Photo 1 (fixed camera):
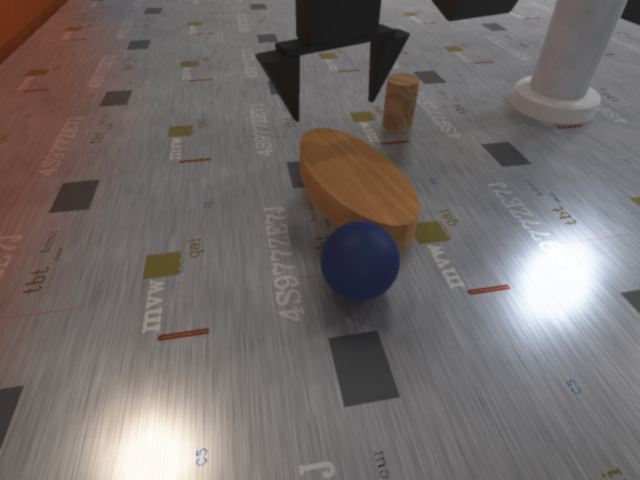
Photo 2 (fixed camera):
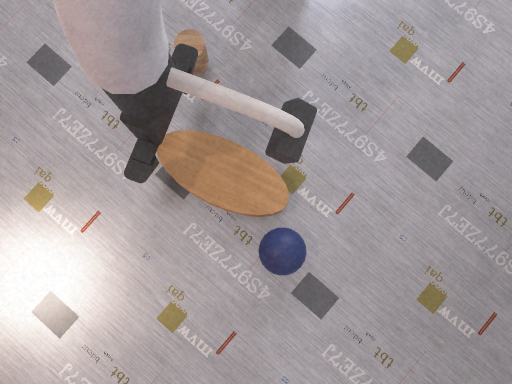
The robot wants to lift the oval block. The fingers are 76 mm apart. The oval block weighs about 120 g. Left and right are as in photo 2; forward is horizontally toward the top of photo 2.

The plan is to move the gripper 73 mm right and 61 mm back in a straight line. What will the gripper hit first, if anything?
Nothing
